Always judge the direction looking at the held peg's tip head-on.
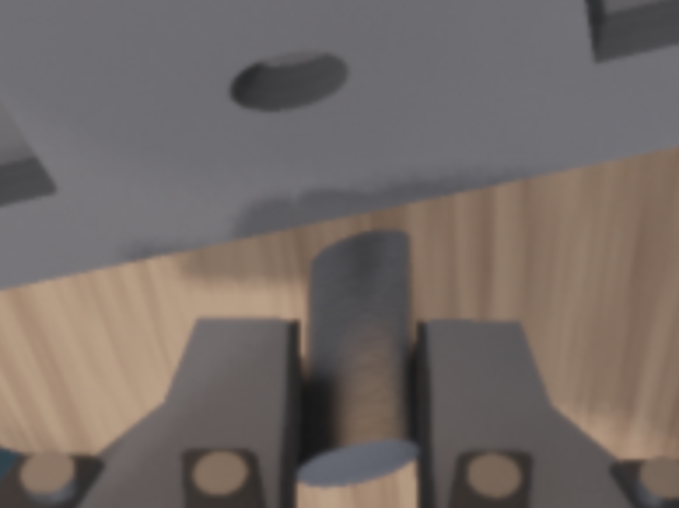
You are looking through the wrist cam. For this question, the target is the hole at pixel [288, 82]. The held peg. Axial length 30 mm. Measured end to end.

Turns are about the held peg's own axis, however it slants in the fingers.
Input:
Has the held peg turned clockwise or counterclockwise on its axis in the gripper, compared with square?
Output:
Clockwise
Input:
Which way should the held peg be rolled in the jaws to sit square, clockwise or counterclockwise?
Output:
Counterclockwise
